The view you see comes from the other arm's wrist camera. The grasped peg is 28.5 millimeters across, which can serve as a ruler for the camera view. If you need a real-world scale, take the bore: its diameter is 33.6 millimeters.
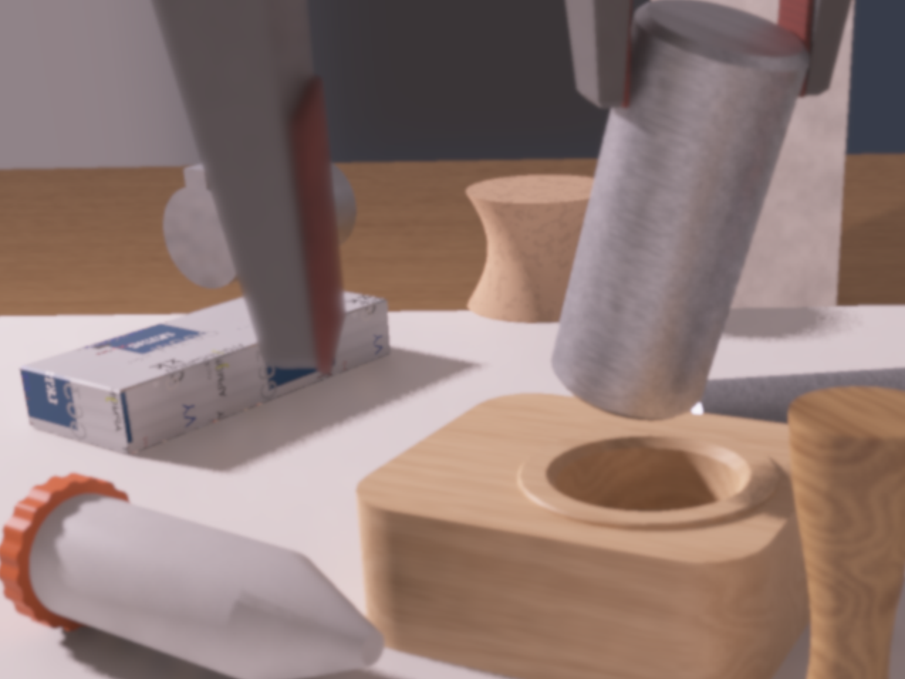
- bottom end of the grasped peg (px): x=625, y=382
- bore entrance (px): x=647, y=471
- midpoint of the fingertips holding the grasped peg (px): x=703, y=96
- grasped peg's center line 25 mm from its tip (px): x=659, y=259
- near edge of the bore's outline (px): x=648, y=507
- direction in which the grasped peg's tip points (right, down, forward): [-0.21, 0.79, 0.57]
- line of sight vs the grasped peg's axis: 62 degrees
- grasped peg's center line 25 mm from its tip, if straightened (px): x=624, y=246
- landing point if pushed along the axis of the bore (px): x=625, y=454
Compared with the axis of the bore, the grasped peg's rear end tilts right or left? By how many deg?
14 degrees right
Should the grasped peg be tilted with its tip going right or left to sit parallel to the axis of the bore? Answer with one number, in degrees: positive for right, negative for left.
+14
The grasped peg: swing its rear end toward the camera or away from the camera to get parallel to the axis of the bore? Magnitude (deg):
11 degrees away
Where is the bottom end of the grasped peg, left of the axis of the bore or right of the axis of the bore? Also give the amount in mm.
4.1 mm left
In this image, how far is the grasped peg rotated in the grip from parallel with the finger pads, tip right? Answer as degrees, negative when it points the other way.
-9
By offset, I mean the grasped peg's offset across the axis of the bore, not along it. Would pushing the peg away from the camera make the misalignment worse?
Yes
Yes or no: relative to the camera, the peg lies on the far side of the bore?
Yes
